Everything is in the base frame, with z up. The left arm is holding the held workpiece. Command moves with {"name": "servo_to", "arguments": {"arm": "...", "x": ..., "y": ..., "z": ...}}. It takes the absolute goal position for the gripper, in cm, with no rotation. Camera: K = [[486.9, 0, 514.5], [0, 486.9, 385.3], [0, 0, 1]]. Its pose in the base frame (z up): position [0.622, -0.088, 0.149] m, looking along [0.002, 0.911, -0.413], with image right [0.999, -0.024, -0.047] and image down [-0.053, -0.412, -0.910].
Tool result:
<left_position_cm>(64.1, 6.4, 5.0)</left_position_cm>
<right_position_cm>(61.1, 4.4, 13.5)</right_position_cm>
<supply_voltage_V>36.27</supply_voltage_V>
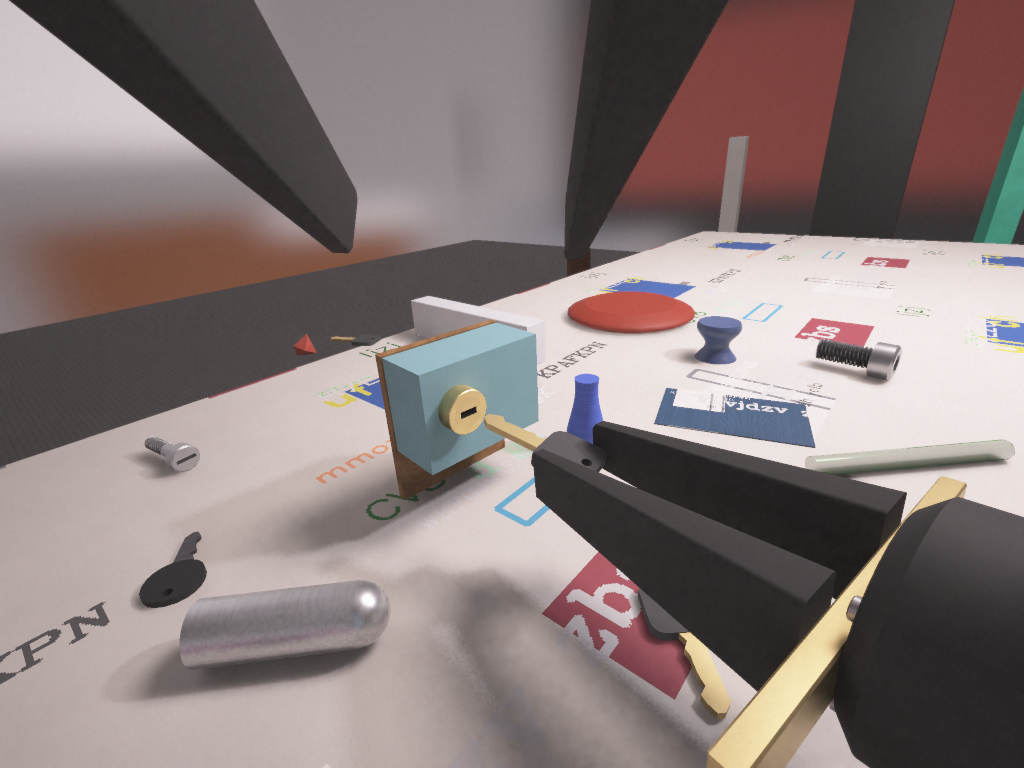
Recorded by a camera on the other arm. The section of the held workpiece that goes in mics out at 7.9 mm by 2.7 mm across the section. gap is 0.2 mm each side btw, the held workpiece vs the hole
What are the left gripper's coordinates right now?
(64.1, 6.4, 5.0)
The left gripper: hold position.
{"name": "servo_to", "arguments": {"arm": "left", "x": 64.1, "y": 6.4, "z": 5.0}}
